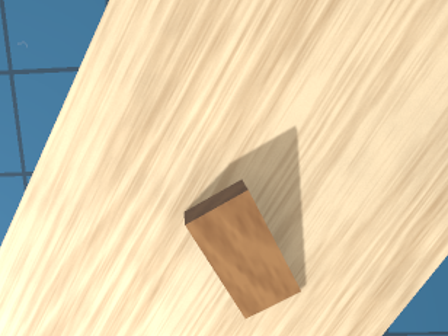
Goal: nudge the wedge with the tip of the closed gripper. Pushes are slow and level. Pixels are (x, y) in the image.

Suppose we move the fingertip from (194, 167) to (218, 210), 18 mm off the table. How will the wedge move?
It slides along with almost no turn.
